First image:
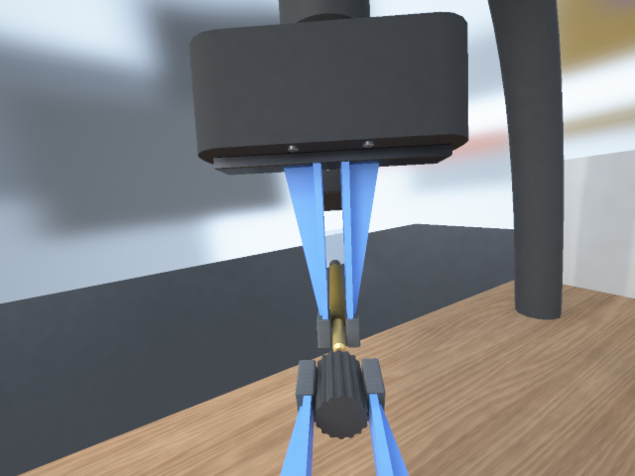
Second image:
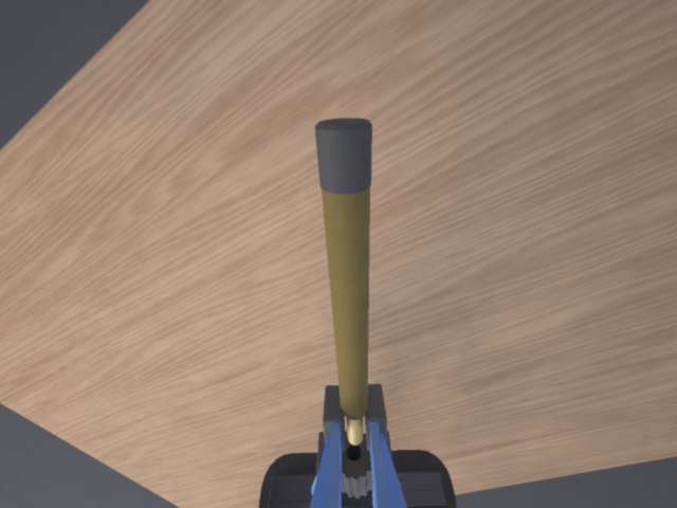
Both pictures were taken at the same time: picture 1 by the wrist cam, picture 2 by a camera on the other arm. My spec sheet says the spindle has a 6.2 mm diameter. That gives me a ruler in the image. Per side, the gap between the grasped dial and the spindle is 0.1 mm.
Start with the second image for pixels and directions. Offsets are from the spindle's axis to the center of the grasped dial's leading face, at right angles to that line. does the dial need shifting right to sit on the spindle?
yes

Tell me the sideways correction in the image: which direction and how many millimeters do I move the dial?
Right, 0.8 mm

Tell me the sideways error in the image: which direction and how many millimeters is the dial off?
Left, 0.8 mm
